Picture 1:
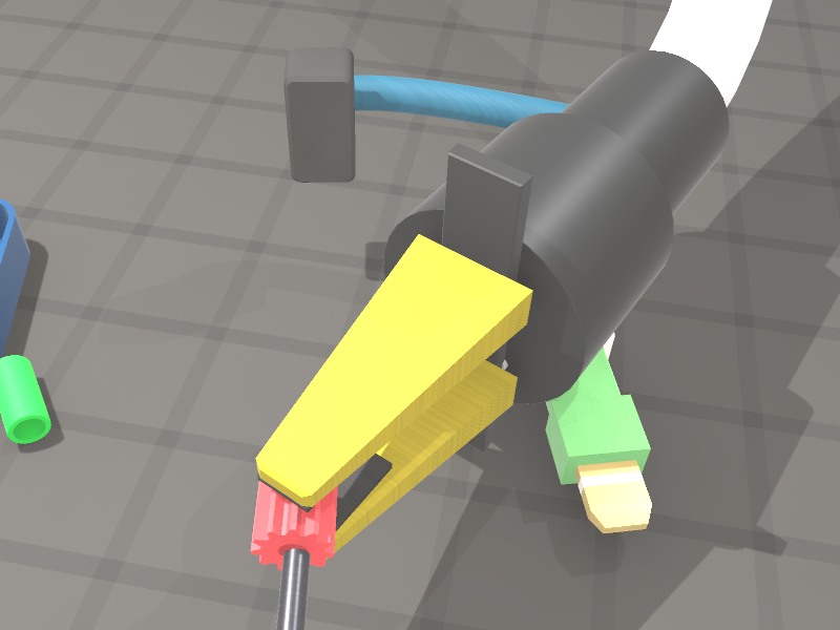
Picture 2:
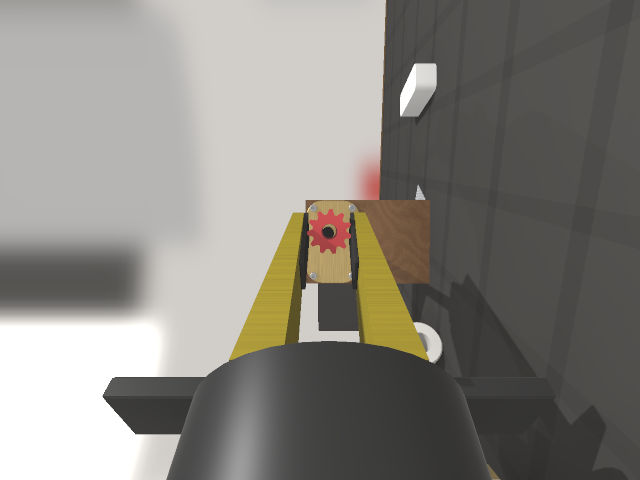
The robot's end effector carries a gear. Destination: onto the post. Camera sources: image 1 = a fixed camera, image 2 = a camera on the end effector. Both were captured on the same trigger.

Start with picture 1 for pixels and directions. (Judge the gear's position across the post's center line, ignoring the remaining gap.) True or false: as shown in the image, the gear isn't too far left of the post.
False
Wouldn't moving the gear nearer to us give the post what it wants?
Yes
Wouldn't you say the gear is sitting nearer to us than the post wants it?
No
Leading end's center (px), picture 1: [292, 551]
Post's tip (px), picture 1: [296, 555]
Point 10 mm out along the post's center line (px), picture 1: [299, 519]
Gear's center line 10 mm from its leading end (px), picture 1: [295, 516]
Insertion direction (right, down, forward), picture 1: [0.02, 0.72, -0.69]
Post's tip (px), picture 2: [327, 233]
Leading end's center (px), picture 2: [329, 230]
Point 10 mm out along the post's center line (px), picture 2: [327, 233]
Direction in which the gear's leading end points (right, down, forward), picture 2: [0.00, -0.04, 1.00]
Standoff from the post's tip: 2 mm
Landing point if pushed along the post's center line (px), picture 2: [329, 230]
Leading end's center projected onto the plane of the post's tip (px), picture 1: [292, 557]
